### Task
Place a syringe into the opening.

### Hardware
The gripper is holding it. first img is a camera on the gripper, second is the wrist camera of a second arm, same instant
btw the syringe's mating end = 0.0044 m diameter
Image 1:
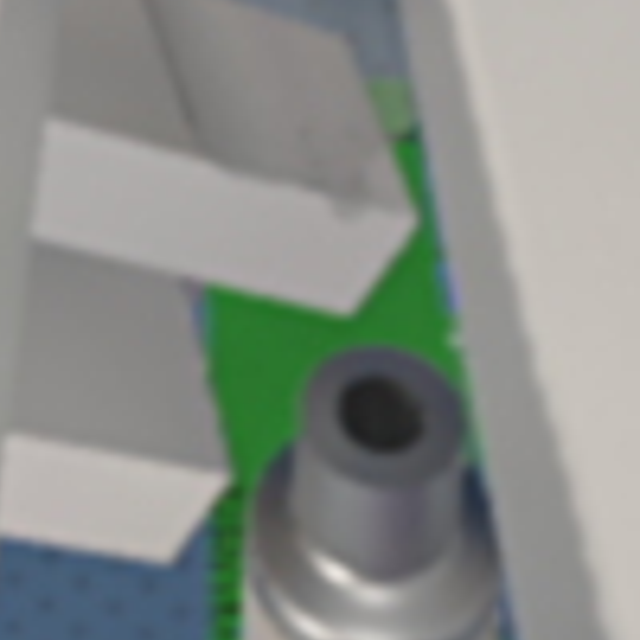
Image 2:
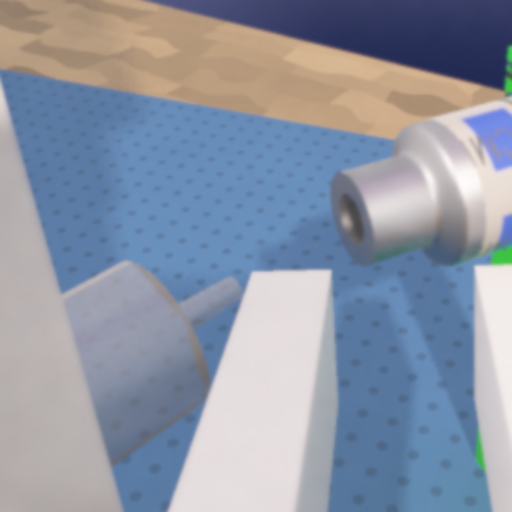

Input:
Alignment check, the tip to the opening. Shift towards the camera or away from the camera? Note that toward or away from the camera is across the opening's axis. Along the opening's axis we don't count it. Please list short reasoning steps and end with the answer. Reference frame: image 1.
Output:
Image 1: tip at [352, 206], opening at [381, 413]
Image 2: tip at [234, 287], opening at [351, 219]
Let g be the gap along the axis, d the offset away from image 1's camera, and s the offset to the right in image 1
s ≈ -3.7 mm
In image 1 it looks 15.6 mm out along the axis: 0.66 g + 0.75 d + 0.01 s = 15.6
In image 2 it looks 19.0 mm out along the axis: 0.93 g + 0.26 d + 0.25 s = 19.0
Solving: g = 20.7 mm, d = 2.6 mm
Answer: Towards
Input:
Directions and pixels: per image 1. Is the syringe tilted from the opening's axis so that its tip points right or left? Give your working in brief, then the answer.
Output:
Tip at [352, 206]
20 mm back along its center line: [289, 22]
If it were straight, that would be at [362, 18]
The difference has a component of 72.3 px left
At about 11.77 px/mm, that's 72.3 / 11.77 = 6.1 mm
Its back end leans asin(6.1 / 20) = 18° that way, so its tip points right
Answer: Right
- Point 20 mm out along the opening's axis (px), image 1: [392, 239]
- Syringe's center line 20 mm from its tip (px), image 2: [114, 361]
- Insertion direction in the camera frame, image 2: [0.87, -0.23, 0.43]
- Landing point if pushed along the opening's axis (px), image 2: [361, 245]
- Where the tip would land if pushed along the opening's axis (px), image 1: [342, 385]
